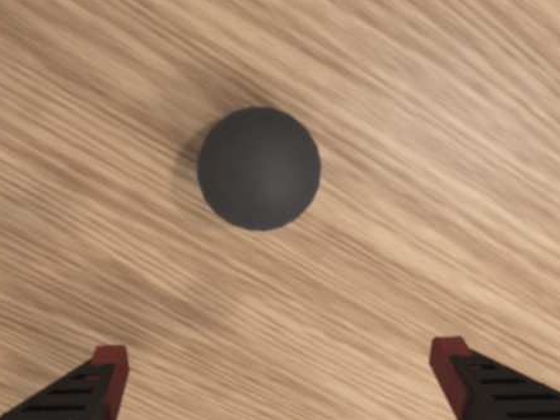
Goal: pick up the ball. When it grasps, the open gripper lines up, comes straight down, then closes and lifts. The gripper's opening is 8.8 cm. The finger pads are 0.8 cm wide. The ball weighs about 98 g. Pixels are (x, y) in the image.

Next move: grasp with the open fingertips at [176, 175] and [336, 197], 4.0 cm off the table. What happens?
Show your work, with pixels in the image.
Way in: clear.
The fingers overlap it by 2.7 cm from their tips.
Width at the pads: 6.4 cm
Once gripped, the pads press on it about 15° from head-on.
Weight: about 98 g
Center of mass: [258, 168], 0.8 cm horizontally from the middle of where it's gripped
The pads can hold that.
Answer: It's held firmly, and lifts cleanly.
